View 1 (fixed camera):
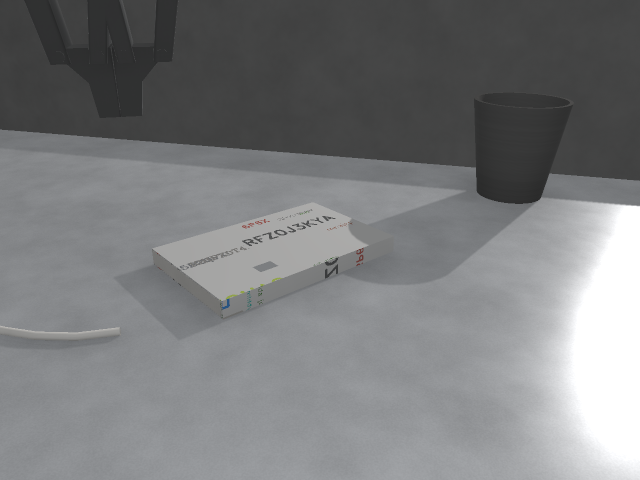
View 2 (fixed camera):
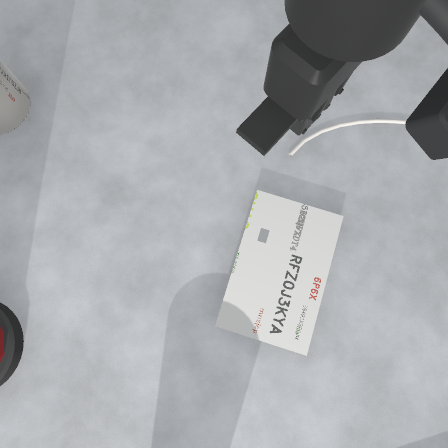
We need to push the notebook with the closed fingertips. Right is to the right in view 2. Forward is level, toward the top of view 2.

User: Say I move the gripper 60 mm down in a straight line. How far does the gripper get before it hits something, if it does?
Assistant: All the way
